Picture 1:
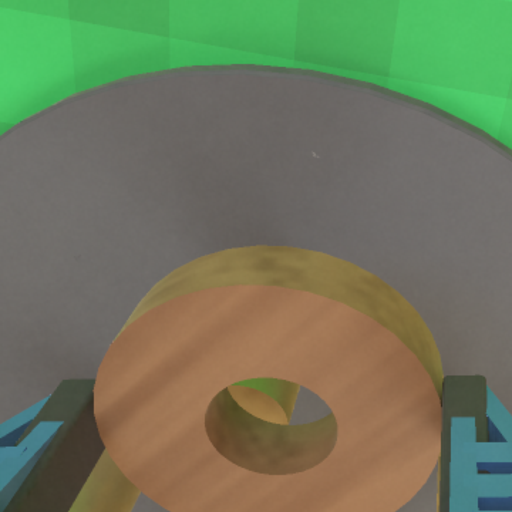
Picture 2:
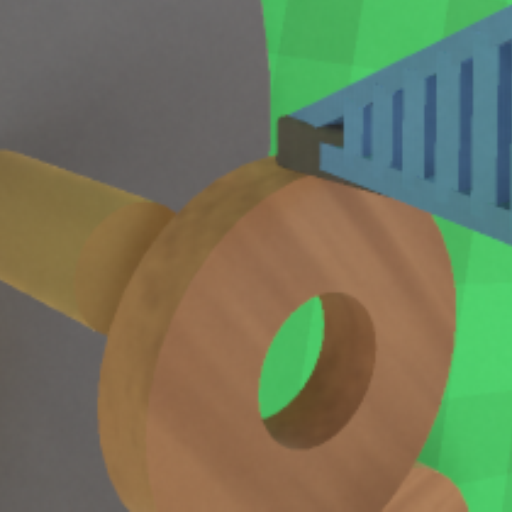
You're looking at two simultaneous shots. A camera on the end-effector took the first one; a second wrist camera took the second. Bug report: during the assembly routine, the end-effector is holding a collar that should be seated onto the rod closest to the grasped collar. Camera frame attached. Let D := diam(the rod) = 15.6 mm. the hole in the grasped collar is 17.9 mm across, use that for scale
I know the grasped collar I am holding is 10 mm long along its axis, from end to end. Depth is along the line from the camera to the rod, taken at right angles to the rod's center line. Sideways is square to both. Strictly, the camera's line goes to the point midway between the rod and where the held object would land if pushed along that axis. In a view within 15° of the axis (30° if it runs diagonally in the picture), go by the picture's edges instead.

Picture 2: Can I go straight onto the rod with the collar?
Not yet. Shift the collar 1.7 mm toward the top of the picture and 18.1 mm to the near side. Then slide it straight on.
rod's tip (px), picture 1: x=240, y=420
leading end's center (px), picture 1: x=286, y=380
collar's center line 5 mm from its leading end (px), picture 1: x=278, y=404
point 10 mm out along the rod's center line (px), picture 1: x=222, y=469
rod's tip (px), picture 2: x=135, y=269
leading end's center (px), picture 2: x=268, y=345
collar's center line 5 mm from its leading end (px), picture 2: x=294, y=357
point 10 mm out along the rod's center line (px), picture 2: x=184, y=290
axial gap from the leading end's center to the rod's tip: 6.4 mm
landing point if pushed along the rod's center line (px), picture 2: x=236, y=330
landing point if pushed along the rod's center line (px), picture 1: x=295, y=351
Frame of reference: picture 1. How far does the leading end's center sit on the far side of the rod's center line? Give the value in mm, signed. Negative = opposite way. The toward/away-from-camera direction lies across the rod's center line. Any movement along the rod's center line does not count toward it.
-17.6
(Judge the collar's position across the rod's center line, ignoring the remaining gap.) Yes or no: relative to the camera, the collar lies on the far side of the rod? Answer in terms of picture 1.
No
